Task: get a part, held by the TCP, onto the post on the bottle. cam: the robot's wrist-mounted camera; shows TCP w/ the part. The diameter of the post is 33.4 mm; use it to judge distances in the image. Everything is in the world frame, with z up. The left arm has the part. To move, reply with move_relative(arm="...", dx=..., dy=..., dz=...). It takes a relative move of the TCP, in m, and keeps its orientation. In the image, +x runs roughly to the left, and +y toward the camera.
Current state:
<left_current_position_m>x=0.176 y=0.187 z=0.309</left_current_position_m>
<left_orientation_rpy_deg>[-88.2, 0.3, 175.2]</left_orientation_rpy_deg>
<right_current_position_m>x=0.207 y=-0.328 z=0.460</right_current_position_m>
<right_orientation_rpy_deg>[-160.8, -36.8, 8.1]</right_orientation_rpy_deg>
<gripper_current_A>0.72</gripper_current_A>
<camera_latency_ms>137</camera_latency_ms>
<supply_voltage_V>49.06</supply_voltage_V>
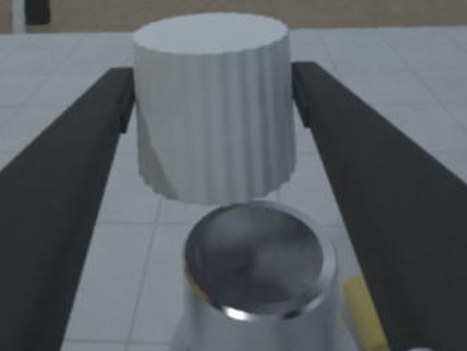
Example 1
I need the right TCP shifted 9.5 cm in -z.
move_relative(arm="right", dx=0.000, dy=0.000, dz=-0.095)
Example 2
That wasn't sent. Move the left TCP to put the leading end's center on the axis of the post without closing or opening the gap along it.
move_relative(arm="left", dx=-0.007, dy=0.016, dz=0.000)
